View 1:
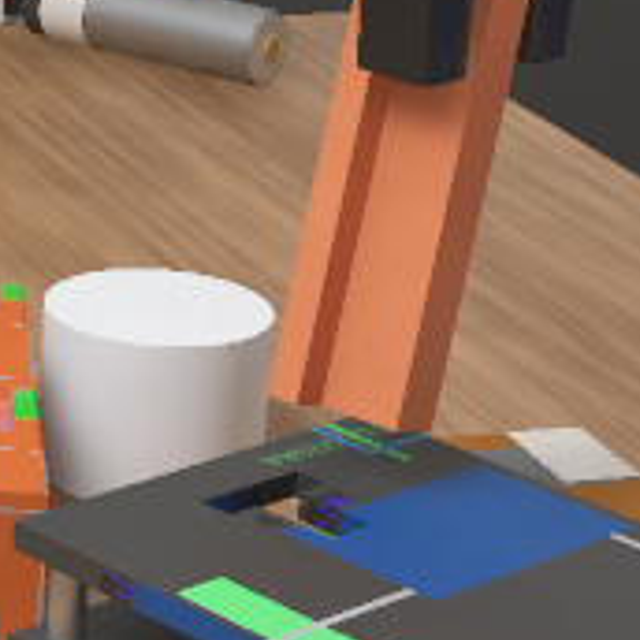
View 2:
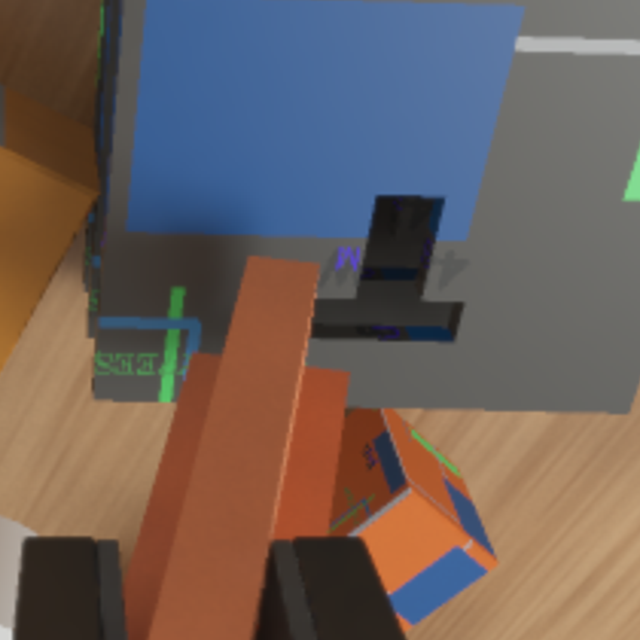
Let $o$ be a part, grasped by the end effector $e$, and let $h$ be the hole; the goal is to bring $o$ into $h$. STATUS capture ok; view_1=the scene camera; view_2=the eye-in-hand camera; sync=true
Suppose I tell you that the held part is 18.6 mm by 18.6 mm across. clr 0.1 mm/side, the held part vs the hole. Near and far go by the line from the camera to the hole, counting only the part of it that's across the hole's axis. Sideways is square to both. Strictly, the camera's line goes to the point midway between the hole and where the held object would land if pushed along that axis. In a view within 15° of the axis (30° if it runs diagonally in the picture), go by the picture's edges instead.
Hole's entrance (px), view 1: (299, 508)
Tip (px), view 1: (360, 413)
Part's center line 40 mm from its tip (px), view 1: (424, 128)
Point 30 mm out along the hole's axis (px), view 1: (318, 296)
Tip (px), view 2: (274, 332)
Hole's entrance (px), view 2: (394, 270)
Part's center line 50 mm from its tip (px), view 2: (213, 610)
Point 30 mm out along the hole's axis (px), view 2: (453, 403)
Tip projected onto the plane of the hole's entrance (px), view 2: (263, 296)
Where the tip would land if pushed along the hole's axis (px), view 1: (355, 474)
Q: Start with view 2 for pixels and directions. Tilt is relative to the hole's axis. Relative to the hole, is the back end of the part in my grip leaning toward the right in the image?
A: No
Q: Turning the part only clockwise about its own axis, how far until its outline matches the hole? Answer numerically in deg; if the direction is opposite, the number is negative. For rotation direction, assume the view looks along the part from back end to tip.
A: +2
